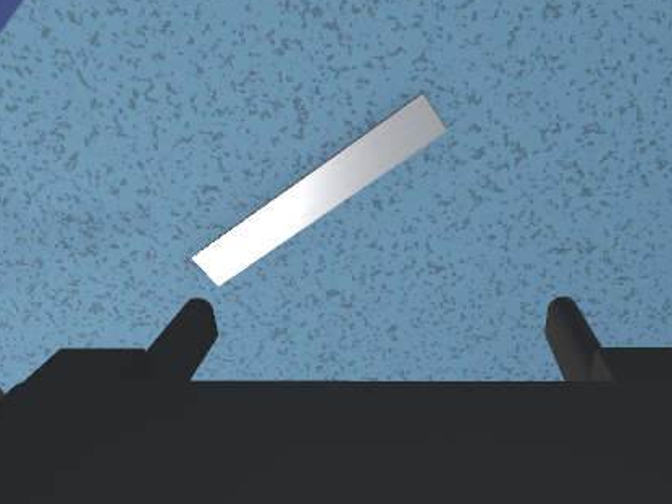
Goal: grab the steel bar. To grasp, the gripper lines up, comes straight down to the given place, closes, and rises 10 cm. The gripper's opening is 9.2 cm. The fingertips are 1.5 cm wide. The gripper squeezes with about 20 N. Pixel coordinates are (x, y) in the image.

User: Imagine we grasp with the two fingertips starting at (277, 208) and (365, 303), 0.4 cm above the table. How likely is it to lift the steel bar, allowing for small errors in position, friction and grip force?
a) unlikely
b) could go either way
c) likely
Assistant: a
